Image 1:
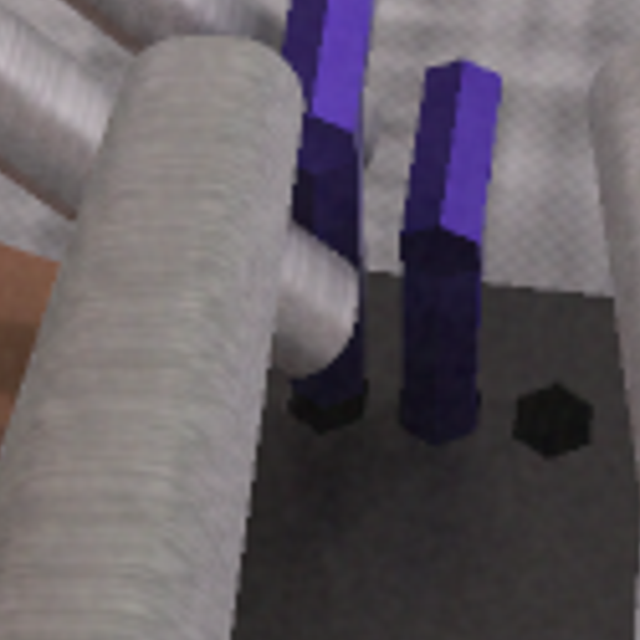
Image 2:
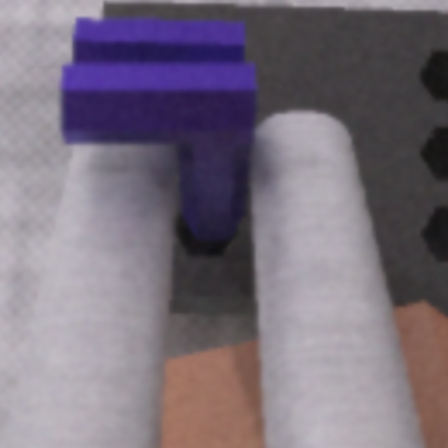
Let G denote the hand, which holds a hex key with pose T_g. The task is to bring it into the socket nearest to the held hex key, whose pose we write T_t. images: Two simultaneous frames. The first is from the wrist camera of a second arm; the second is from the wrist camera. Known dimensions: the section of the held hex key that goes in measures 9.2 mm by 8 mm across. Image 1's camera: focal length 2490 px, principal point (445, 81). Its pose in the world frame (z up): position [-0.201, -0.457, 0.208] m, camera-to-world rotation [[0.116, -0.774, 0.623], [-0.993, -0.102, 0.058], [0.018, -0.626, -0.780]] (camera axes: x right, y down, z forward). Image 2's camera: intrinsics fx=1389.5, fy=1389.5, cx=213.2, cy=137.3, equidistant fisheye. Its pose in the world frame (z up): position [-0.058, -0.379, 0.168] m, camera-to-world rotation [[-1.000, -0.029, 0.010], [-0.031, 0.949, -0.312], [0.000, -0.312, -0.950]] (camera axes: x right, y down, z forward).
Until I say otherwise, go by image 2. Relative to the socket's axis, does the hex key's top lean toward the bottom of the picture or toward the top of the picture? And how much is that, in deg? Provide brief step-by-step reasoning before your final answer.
Tip at (213, 214)
50 mm back along its center line: (213, 98)
If it were straight, that would be at (213, 96)
The difference has a component of 1.3 px toward the bottom of the picture
At about 8.49 px/mm, that's 1.3 / 8.49 = 0.2 mm
Its top leans asin(0.2 / 50) = 0° that way
=> 0 degrees
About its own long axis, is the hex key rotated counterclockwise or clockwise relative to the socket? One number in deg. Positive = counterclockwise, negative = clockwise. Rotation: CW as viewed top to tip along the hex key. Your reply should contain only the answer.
+2
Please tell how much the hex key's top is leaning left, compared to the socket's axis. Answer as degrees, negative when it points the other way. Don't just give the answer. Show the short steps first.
Tip at (213, 214)
50 mm back along its center line: (213, 98)
If it were straight, that would be at (213, 96)
The difference has a component of 0.0 px right
At about 9.03 px/mm, that's 0.0 / 9.03 = 0.0 mm
Its top leans asin(0.0 / 50) = 0° that way
=> 0
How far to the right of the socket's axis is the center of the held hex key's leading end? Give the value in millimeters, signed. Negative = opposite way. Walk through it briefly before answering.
Tip at (213, 214), socket at (206, 228)
Gap along the axis ≈ 6.2 mm
Pushed straight in, it lands at (213, 225)
Its miss has a component of 7.5 px right
Scale that way ≈ 6.7 px/mm
Offset = 7.5 / 6.7 = 1.1 mm
=> +1.1
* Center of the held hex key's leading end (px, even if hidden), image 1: (328, 374)
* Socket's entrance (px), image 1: (326, 395)
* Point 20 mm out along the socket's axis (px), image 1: (323, 296)
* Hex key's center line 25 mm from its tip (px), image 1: (323, 244)
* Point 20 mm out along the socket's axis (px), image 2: (205, 191)
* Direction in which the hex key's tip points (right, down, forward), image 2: [0.00, 0.31, 0.95]
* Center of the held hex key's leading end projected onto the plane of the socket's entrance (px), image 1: (329, 404)
